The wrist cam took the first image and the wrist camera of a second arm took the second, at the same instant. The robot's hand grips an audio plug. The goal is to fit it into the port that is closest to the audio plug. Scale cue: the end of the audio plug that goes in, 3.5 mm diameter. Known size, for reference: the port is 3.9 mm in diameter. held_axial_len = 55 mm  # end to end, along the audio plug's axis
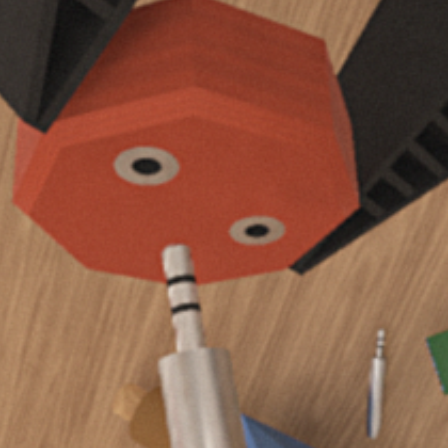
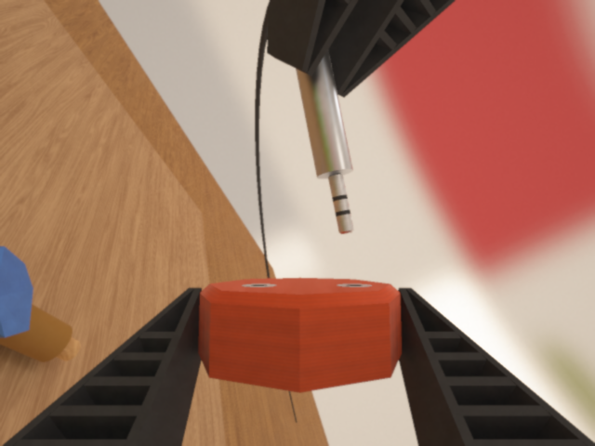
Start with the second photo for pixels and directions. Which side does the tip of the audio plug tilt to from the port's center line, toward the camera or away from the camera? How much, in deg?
Away, 3 degrees

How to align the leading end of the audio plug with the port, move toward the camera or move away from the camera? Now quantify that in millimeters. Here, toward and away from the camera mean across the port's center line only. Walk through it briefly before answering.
The second photo: tip at (346, 233), port at (354, 285)
The first photo: tip at (175, 247), port at (146, 166)
Let g be the gap along the axis, d the offset away from the second photo's camera, and s the offset to the right in the second photo
s ≈ -1.5 mm
In the second photo it looks 11.7 mm out along the axis: 1.0 g + 0.09 d = 11.7
In the first photo it looks 3.5 mm across the axis (right is positive): -0.78 d - 0.62 s = 3.5
Solving: g = 12.0 mm, d = -3.3 mm
So: Away, 3.3 mm
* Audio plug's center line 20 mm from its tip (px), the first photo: (202, 407)
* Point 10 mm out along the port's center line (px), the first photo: (146, 235)
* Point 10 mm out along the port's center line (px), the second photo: (353, 242)
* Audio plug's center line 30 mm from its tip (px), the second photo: (321, 108)
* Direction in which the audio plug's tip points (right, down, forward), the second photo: [0.19, 0.98, -0.08]
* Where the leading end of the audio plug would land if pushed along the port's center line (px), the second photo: (347, 286)
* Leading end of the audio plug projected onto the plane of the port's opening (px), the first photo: (174, 163)
